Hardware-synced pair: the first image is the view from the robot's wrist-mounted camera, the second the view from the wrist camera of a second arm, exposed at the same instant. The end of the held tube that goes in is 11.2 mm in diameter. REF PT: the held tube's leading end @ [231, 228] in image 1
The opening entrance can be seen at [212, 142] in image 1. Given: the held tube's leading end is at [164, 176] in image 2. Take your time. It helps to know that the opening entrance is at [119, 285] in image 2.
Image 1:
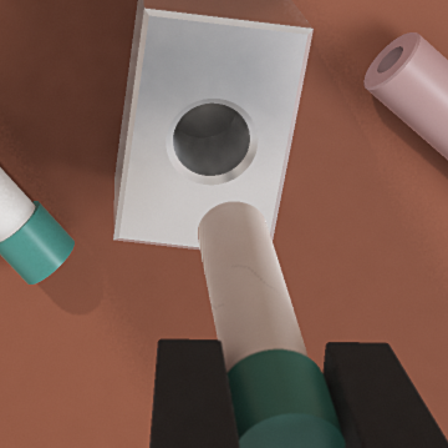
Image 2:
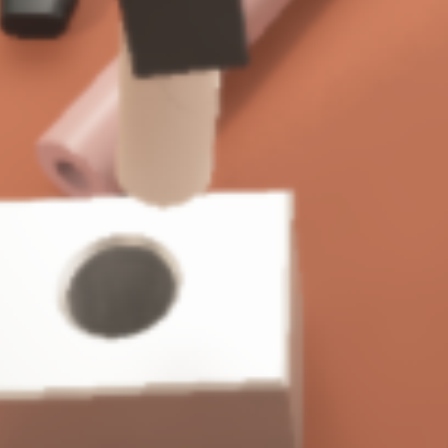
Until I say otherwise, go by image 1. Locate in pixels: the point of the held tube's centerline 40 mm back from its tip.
[274, 398]
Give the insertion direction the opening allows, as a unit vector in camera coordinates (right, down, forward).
[0.02, -0.34, 0.94]
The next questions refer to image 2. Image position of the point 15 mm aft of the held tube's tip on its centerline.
[168, 94]
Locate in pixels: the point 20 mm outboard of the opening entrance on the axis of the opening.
[98, 194]
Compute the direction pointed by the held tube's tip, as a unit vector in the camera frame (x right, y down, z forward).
[-0.16, 0.72, 0.67]
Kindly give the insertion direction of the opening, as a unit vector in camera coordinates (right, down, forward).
[-0.03, 0.68, 0.73]
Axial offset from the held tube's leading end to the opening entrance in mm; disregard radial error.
19.3 mm
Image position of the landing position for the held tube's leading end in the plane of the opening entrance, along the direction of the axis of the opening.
[180, 264]
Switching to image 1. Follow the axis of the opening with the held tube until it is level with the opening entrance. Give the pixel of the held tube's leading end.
[220, 183]
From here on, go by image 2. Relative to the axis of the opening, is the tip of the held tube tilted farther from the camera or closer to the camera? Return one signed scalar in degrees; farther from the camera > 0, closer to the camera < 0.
-2
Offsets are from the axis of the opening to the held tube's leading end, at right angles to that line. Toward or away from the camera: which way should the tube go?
Toward the camera
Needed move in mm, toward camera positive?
0.9 mm
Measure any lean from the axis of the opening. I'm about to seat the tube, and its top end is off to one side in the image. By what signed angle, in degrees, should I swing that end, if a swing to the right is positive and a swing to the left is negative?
-8°
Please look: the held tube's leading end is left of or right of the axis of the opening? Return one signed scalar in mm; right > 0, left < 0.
8.0
